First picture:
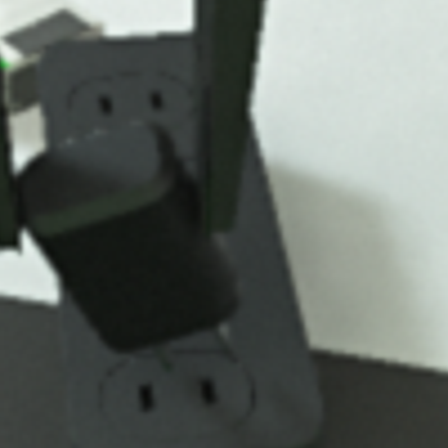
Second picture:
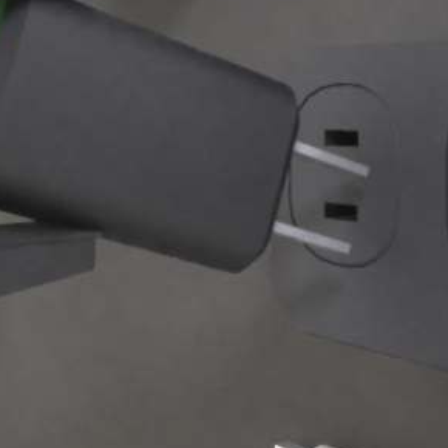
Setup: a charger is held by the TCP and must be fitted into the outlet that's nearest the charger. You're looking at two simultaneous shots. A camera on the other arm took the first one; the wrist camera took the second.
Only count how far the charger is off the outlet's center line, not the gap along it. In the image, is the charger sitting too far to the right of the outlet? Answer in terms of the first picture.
Yes
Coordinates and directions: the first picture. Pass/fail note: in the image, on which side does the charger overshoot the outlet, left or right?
Right
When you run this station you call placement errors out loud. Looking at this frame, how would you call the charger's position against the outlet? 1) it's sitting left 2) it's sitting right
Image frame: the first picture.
2
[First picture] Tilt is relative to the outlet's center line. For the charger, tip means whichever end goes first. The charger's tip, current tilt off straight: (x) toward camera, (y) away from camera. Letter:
y
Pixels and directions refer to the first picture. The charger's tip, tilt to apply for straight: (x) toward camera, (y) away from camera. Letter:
x
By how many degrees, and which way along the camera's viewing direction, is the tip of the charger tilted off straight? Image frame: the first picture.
14.8° away from the camera
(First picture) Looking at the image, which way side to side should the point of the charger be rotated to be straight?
Left
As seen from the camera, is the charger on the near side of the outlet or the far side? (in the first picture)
far
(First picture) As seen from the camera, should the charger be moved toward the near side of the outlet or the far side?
near
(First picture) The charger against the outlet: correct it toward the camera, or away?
toward the camera
